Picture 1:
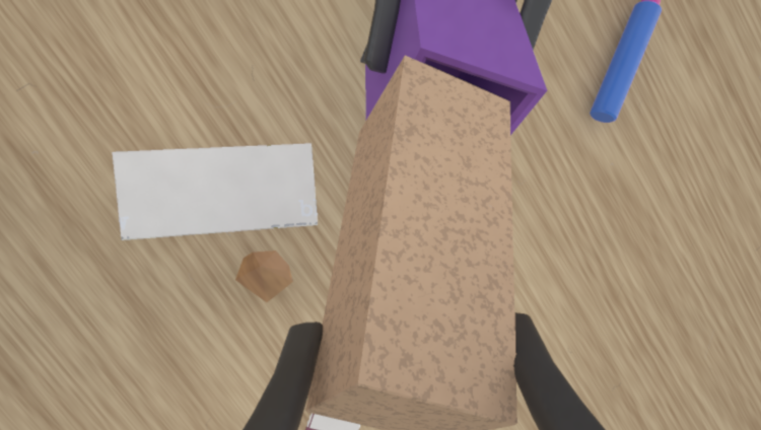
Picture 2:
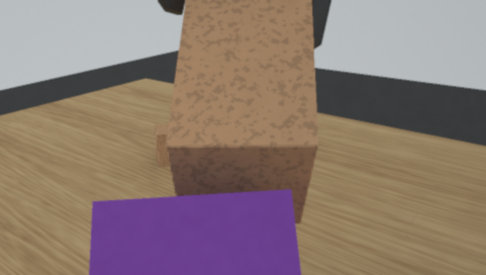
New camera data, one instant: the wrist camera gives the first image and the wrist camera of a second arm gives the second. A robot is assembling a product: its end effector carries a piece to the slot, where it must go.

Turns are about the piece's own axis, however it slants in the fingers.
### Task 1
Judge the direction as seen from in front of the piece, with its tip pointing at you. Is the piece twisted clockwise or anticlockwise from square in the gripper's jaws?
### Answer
Anticlockwise
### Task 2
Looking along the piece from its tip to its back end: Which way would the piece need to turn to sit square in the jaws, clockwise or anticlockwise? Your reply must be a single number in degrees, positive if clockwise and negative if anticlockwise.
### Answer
28
